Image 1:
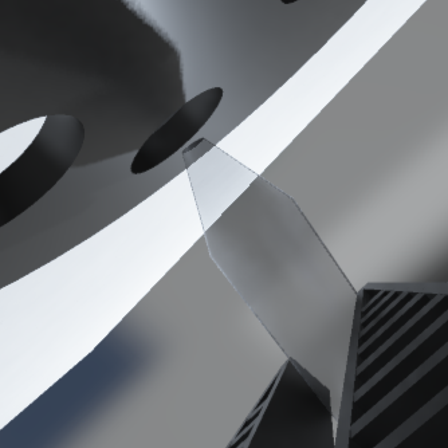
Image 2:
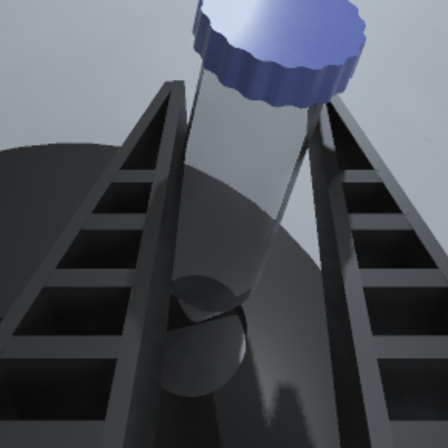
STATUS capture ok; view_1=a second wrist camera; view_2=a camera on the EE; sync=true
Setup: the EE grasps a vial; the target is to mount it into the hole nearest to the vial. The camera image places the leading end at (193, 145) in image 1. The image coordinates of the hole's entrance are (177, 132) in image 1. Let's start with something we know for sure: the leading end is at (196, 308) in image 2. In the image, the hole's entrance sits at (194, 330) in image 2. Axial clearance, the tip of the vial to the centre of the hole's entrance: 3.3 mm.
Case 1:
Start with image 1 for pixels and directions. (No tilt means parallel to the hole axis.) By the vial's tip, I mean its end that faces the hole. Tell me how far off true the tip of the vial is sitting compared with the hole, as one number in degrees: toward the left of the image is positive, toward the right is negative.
-7°
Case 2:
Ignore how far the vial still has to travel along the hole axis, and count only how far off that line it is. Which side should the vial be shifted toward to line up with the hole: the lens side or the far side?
the lens side
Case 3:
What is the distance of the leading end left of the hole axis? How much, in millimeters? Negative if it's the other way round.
-0.5
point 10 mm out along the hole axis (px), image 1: (211, 169)
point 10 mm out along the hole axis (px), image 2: (195, 306)
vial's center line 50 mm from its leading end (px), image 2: (236, 170)
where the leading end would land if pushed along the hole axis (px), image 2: (196, 316)
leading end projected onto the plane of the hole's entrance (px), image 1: (181, 133)
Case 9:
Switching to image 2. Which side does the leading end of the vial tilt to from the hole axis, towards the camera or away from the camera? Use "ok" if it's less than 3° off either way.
ok
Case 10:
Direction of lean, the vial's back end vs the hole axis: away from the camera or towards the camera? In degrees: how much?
0°
